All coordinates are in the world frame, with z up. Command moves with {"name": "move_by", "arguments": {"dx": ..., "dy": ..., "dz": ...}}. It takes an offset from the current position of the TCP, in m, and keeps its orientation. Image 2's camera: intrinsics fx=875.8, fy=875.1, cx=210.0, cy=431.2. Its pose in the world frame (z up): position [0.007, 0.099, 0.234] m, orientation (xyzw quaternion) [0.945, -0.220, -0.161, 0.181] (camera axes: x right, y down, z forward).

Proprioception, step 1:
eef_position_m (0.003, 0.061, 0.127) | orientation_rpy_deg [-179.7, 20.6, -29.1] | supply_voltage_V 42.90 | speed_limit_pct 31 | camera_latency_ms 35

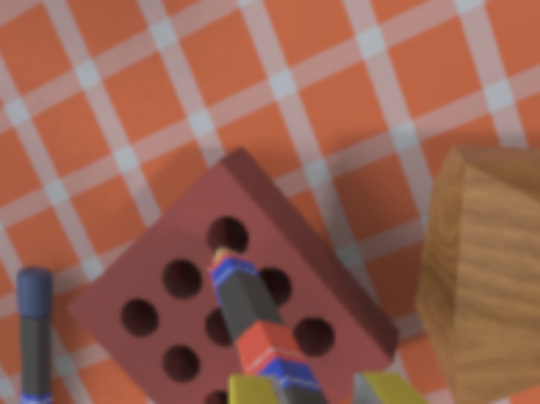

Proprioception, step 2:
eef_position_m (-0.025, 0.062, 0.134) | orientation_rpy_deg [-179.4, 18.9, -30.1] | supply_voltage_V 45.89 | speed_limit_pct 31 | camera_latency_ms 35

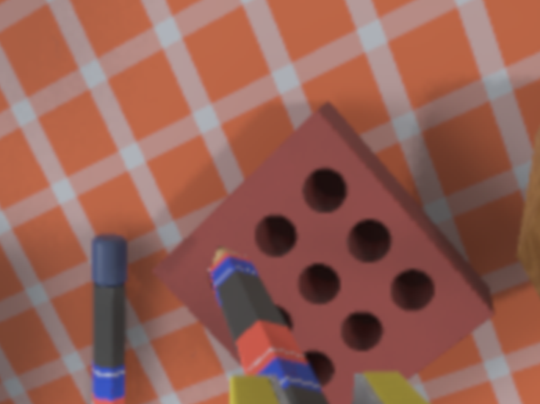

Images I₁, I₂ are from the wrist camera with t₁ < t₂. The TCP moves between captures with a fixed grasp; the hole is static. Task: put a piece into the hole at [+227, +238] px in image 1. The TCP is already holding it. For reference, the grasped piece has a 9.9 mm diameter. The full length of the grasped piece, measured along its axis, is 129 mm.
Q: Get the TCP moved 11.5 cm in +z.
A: {"name": "move_by", "arguments": {"dx": 0.000, "dy": 0.000, "dz": 0.115}}
